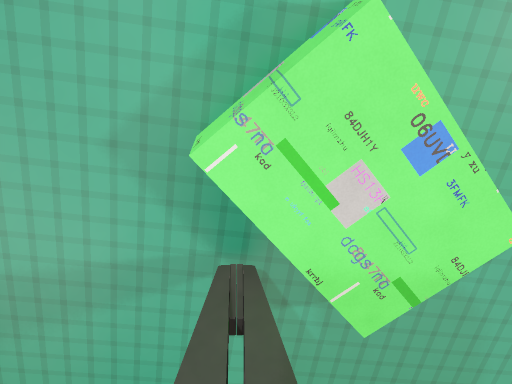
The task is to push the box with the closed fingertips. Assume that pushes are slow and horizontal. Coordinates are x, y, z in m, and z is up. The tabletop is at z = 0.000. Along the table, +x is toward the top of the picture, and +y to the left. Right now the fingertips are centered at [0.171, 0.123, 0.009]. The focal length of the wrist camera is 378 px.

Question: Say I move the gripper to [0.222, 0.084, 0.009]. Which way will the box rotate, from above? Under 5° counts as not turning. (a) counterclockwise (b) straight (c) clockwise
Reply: c
